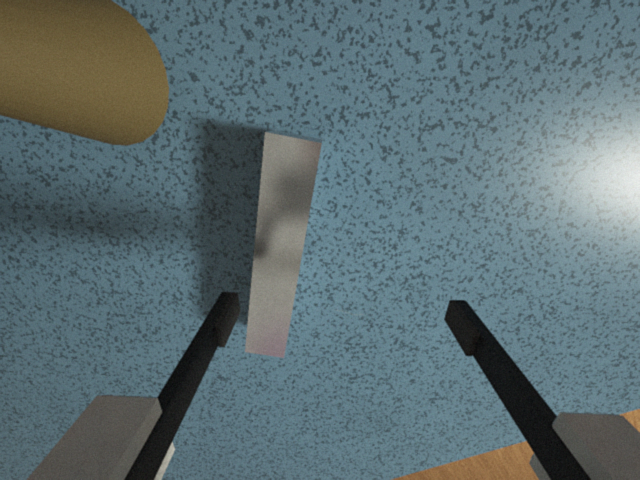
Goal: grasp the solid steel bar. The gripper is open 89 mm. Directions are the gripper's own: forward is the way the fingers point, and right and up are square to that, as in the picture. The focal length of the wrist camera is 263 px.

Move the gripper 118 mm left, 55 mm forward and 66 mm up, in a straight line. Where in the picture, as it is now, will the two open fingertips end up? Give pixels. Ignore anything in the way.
(34, 124) and (203, 129)

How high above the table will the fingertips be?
-4 mm

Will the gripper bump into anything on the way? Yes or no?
Yes

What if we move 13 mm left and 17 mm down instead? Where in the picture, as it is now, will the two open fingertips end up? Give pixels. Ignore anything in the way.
(215, 331) and (410, 338)

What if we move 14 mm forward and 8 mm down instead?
(249, 297) and (430, 304)

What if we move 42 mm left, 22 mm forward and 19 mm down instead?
(176, 302) and (342, 308)

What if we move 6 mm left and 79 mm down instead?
(243, 417) and (403, 424)

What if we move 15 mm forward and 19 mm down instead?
(251, 314) and (425, 320)

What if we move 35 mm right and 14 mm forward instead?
(320, 286) and (507, 293)
